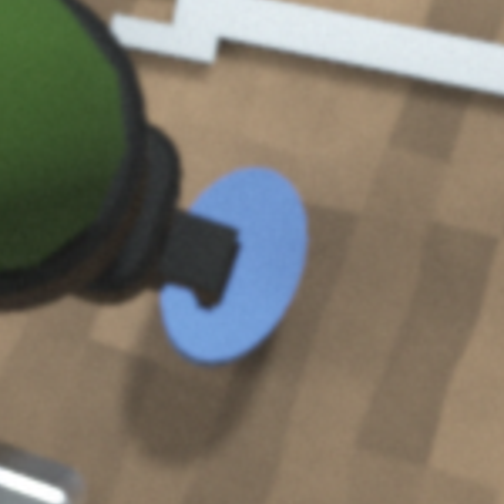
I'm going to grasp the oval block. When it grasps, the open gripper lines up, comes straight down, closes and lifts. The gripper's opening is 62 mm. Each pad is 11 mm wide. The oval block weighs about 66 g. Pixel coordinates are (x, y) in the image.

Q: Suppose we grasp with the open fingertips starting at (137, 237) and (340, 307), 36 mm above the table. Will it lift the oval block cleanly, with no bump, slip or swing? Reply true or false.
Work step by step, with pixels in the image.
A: Way in: clear.
The fingers overlap it by 6 mm from their tips.
Width at the pads: 37 mm
Once gripped, the pads press on it head-on.
Weight: about 66 g
Center of mass: (232, 269), 1 mm horizontally from the middle of where it's gripped
The pads can hold that.
Answer: true
